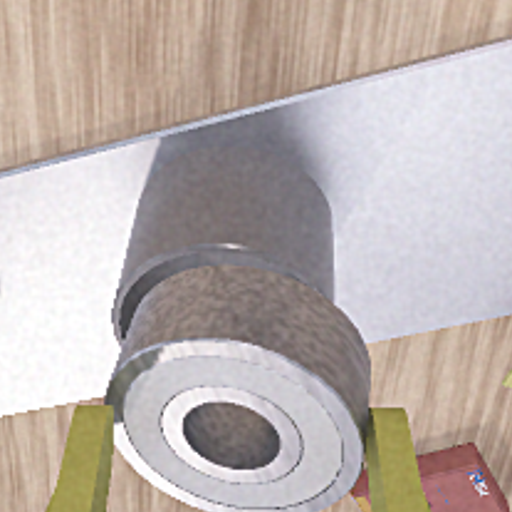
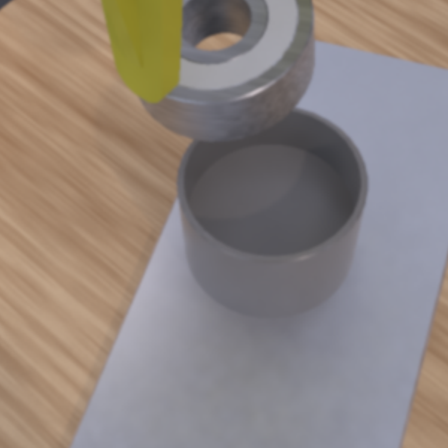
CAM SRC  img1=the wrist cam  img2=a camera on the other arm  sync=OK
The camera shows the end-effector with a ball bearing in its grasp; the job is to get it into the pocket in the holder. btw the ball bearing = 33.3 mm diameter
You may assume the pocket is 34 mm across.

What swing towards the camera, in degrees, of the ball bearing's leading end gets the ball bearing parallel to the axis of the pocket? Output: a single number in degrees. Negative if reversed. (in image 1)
0
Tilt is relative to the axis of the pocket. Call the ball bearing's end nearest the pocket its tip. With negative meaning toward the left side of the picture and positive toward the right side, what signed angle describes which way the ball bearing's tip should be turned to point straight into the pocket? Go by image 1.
-7°
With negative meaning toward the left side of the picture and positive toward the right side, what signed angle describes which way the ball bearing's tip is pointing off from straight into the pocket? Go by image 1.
+7°
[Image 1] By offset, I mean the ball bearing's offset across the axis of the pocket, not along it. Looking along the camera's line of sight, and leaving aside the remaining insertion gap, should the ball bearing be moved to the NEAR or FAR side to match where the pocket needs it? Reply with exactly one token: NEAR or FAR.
FAR
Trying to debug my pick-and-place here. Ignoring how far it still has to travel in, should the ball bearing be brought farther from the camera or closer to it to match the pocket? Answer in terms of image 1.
Farther
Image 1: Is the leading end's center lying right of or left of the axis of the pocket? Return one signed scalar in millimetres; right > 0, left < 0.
4.1
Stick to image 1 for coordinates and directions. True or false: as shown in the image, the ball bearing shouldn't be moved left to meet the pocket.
False
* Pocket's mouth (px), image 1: [223, 330]
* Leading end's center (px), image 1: [248, 357]
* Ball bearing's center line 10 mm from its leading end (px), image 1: [233, 423]
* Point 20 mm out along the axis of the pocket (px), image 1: [211, 445]
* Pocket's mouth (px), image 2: [271, 178]
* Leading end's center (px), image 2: [222, 62]
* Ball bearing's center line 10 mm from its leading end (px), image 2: [216, 26]
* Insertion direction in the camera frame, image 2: [0.06, 0.46, 0.88]
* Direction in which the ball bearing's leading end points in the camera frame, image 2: [0.14, 0.37, 0.92]
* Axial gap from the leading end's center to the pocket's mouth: 17.6 mm
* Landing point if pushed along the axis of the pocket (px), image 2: [225, 122]
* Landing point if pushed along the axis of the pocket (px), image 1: [255, 260]
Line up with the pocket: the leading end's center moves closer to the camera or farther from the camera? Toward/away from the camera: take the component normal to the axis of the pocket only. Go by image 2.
Closer
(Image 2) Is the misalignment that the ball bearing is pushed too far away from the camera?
Yes
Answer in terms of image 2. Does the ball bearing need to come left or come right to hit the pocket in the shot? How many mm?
Right, 9.0 mm
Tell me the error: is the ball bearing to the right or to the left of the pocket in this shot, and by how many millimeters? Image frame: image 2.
To the left, 9.0 millimeters
